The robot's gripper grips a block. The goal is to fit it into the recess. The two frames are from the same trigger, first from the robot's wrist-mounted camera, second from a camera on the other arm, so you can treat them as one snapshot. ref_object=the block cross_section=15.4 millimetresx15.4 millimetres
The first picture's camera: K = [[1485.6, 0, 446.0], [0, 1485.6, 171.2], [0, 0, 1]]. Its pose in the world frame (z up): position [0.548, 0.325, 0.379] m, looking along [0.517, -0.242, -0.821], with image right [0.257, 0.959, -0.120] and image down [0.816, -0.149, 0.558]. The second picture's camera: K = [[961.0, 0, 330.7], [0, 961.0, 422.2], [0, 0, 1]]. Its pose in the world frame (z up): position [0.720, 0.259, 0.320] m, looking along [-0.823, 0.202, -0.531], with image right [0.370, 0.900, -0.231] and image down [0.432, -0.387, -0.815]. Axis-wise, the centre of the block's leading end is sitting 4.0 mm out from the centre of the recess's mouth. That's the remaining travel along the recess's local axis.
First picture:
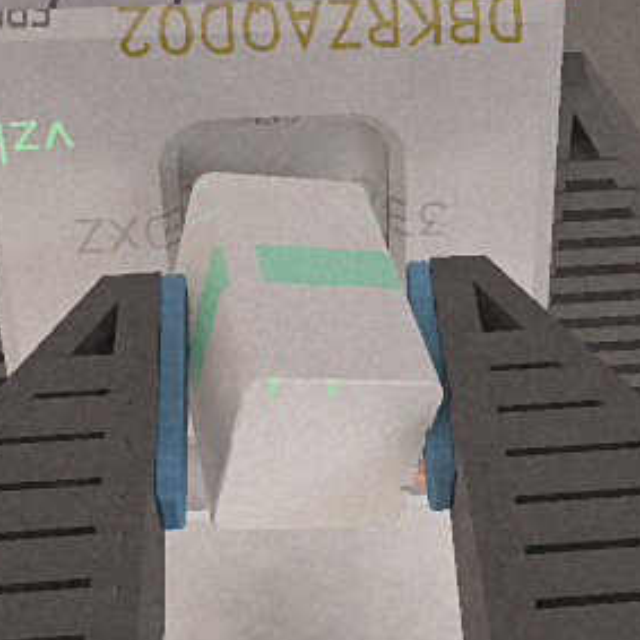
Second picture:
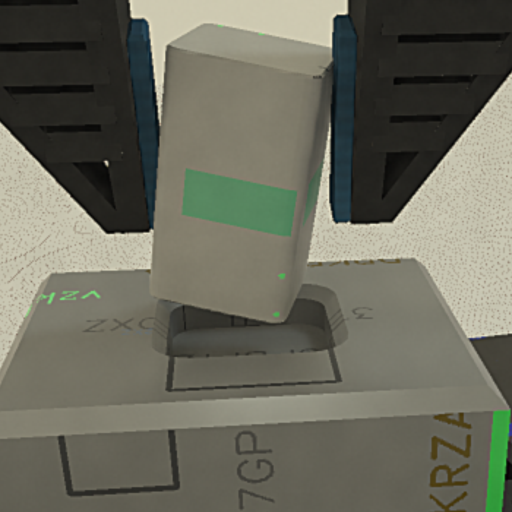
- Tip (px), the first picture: [265, 246]
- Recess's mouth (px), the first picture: [286, 222]
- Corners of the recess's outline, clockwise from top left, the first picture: [172, 136], [389, 126], [391, 301], [188, 313]
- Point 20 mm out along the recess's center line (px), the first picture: [291, 356]
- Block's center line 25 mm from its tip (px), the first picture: [323, 446]
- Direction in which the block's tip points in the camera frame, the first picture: [-0.27, -0.57, 0.78]
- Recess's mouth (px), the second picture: [248, 317]
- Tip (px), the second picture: [230, 285]
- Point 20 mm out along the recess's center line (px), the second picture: [239, 143]
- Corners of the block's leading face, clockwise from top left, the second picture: [184, 247], [307, 274], [283, 327], [145, 297]
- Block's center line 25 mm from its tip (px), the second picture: [257, 60]
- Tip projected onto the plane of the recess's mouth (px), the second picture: [232, 317]
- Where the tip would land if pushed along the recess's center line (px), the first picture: [265, 222]
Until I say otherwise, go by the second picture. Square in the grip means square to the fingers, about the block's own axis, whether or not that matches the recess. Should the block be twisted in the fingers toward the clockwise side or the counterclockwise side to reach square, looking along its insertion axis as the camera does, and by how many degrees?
the counterclockwise side, 15 degrees
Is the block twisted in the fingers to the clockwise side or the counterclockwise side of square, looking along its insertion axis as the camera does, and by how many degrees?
the clockwise side, 15 degrees
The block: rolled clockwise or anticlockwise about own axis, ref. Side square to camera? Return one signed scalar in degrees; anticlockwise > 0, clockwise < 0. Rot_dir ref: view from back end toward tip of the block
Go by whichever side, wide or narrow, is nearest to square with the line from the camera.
-11
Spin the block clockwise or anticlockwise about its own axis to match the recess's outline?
Anticlockwise
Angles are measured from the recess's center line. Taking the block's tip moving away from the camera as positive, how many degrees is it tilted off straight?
5°
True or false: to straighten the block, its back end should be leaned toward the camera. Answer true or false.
false
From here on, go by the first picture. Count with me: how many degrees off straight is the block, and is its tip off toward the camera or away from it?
5 degrees, toward the camera.
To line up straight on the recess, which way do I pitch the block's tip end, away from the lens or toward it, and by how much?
Away from the lens, 5°
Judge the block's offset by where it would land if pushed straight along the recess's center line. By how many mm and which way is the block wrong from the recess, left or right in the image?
1.9 mm left
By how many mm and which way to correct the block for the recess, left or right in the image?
1.9 mm right
